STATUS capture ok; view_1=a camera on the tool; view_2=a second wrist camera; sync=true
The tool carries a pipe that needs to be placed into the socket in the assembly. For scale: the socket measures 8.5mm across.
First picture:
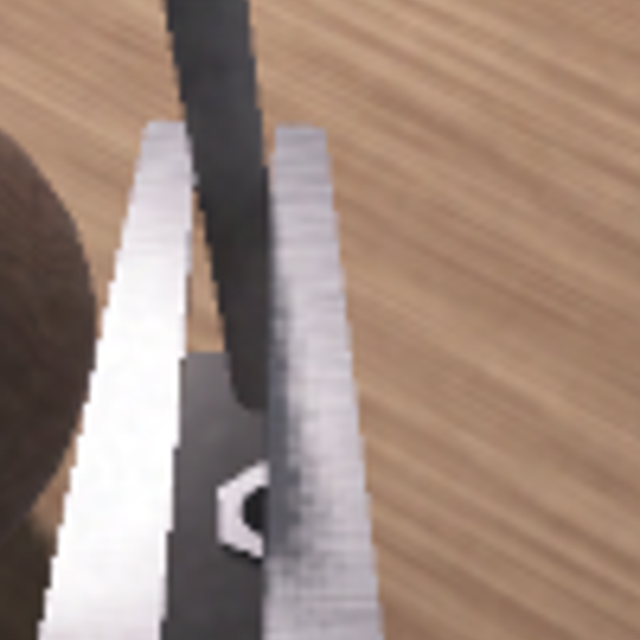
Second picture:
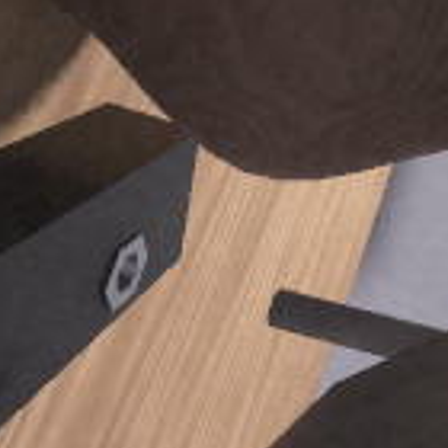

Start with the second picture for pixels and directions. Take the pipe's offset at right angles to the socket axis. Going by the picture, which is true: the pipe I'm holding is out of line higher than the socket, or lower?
higher
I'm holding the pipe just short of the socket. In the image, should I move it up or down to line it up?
down
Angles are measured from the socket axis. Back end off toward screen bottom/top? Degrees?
Toward screen top, 2.1°
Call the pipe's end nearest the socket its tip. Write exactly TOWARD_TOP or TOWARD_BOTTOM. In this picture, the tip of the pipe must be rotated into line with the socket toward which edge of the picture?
TOWARD_TOP
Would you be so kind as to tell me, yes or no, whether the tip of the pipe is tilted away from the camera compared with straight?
Yes
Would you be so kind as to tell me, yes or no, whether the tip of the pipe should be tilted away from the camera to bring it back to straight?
No
